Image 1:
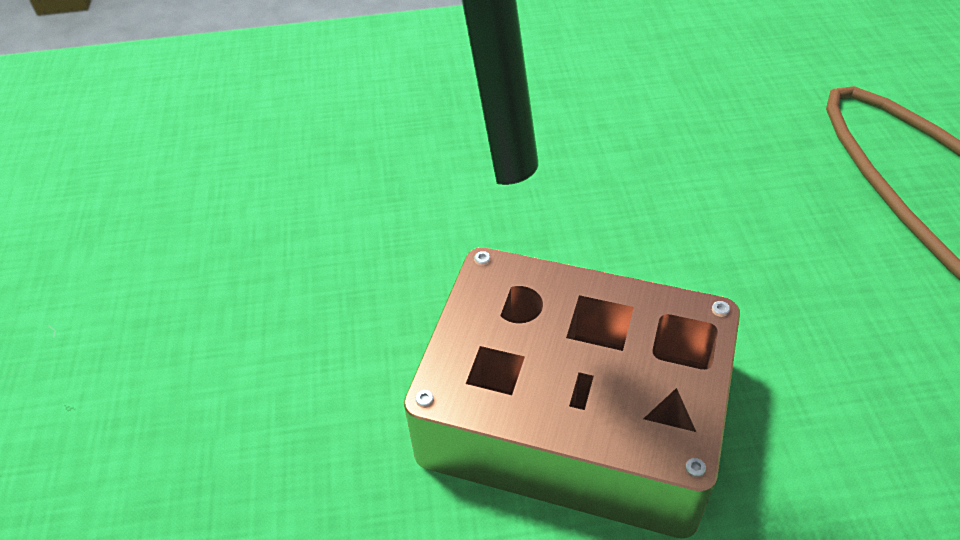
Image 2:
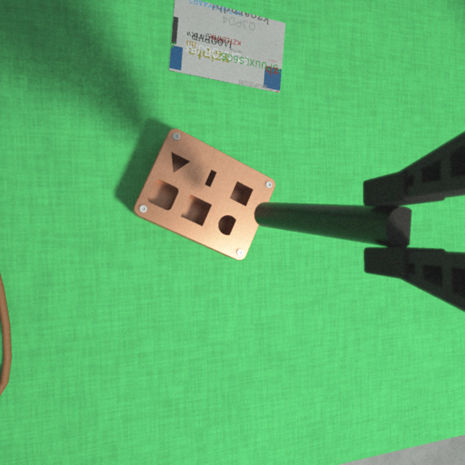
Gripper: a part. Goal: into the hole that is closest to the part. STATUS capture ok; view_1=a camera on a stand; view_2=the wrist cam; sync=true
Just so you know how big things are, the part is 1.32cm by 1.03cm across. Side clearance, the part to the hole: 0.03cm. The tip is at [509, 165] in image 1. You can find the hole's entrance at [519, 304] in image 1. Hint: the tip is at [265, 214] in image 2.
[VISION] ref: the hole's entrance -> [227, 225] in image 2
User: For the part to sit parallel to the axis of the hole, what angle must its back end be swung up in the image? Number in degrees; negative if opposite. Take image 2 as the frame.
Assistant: 4
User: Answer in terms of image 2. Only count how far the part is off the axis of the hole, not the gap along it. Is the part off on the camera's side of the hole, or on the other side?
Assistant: the other side
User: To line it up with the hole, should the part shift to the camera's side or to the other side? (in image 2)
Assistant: the camera's side
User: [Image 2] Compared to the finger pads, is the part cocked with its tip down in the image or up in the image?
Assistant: up
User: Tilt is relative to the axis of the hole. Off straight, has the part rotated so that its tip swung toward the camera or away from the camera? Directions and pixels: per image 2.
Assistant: Toward the camera
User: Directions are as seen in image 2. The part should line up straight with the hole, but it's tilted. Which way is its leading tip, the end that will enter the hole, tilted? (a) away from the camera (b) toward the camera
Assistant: b
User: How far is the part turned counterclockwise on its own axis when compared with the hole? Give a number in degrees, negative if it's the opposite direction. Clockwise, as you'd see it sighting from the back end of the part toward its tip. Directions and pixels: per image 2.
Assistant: 24
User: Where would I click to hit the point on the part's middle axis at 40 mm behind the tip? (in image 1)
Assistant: [482, 5]
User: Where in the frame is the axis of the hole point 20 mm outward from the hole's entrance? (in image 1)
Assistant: [519, 258]
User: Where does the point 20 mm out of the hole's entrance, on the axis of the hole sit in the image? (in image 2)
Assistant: [236, 225]
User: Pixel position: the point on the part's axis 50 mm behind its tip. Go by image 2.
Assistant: [324, 220]
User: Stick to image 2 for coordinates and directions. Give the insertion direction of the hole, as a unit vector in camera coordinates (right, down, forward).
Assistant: [-0.29, -0.03, 0.96]
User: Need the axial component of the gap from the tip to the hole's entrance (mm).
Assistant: 59.3 mm
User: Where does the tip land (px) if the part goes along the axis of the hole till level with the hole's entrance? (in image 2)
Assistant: [232, 215]
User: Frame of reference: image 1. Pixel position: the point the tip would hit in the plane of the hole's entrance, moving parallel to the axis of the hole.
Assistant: [511, 323]
